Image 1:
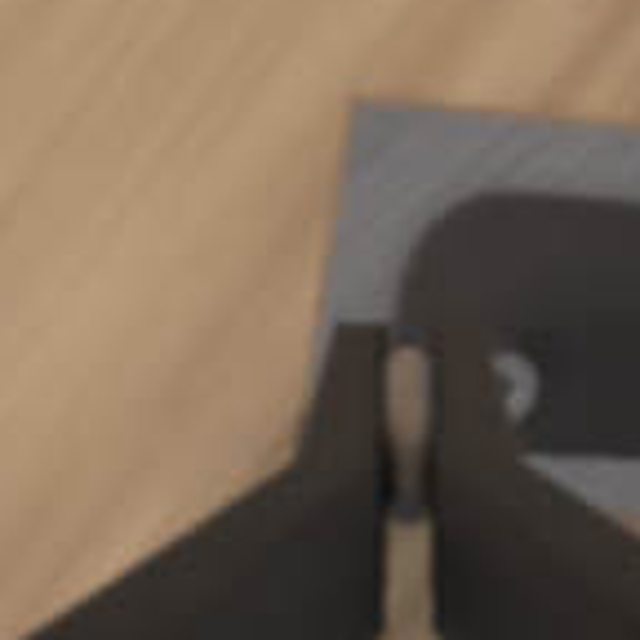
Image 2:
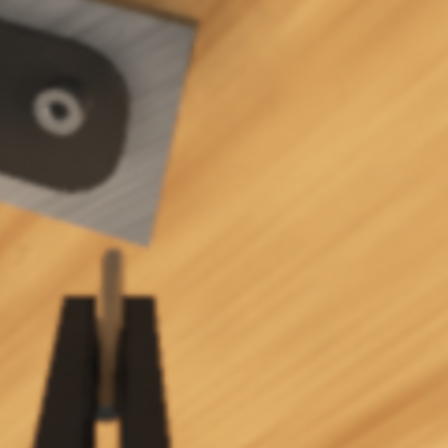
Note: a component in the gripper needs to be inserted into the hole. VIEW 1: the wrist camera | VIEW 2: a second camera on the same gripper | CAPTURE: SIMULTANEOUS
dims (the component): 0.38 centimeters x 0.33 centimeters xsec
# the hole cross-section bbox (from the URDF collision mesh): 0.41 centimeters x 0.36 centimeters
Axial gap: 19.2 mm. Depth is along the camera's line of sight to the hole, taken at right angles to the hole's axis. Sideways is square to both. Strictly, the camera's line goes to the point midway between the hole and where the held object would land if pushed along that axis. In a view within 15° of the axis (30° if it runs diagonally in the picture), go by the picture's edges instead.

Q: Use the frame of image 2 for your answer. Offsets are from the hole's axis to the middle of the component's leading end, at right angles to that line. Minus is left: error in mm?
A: 20 mm
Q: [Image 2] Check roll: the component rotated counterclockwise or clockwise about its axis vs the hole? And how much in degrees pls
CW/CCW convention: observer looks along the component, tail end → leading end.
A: Can't tell exactly from this view: somewhere between 18° clockwise and 16° counterclockwise. I'd look again from closer, or from another side.
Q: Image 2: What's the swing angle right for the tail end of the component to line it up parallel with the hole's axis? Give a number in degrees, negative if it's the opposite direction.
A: -15
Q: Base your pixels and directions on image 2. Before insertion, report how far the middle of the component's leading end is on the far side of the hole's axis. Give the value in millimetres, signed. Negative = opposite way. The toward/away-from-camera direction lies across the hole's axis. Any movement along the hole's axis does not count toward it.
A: 4
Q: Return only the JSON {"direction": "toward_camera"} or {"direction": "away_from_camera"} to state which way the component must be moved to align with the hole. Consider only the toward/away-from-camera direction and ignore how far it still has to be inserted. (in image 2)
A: {"direction": "toward_camera"}
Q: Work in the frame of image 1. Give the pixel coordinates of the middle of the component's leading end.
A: (408, 363)
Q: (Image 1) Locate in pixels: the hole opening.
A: (500, 390)
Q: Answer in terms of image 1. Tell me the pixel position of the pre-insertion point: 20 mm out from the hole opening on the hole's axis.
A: (560, 468)
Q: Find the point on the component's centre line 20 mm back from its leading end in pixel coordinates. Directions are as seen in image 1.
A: (408, 446)
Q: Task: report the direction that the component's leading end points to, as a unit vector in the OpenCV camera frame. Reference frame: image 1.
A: [0.00, -0.30, 0.95]
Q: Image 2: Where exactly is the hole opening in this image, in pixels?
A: (57, 112)
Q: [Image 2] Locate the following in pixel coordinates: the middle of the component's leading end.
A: (113, 254)
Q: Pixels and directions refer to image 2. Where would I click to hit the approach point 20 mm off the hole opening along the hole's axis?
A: (13, 172)
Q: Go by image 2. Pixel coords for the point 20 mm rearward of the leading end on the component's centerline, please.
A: (109, 345)
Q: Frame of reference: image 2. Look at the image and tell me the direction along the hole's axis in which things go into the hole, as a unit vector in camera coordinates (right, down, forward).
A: [0.27, -0.44, 0.86]
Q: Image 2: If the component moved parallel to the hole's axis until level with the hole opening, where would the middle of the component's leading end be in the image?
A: (146, 189)
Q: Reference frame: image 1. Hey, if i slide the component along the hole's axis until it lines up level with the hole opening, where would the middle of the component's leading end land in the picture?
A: (360, 293)
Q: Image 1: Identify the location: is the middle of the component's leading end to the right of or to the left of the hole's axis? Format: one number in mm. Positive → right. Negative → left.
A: -16
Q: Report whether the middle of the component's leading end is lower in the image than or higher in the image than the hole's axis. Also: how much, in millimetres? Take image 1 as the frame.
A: higher, 13 mm
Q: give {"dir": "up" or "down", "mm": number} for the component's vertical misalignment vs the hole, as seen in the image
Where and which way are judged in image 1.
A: {"dir": "up", "mm": 13}
